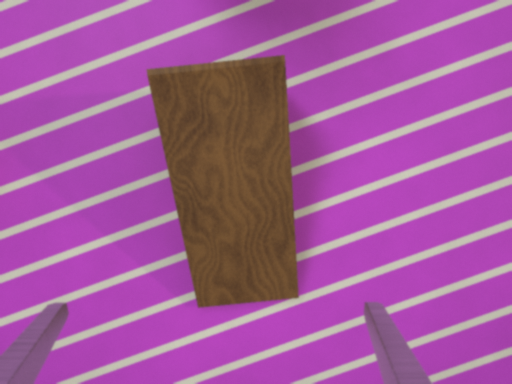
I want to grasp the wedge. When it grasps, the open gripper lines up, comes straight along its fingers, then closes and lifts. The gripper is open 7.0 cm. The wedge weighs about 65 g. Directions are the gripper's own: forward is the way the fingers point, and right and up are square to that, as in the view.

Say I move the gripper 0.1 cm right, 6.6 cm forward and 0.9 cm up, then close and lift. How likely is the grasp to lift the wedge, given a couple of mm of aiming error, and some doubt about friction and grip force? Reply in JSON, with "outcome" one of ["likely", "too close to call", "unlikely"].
{"outcome": "too close to call"}

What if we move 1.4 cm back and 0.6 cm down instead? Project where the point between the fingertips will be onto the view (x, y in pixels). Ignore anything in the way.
[211, 371]

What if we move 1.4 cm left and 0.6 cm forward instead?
[159, 292]

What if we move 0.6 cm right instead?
[241, 308]

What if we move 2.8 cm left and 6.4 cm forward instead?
[153, 196]

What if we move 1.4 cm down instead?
[218, 353]

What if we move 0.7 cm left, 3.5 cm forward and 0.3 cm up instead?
[201, 225]

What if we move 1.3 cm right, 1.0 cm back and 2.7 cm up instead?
[276, 229]

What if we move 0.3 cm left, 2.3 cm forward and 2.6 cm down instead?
[216, 328]
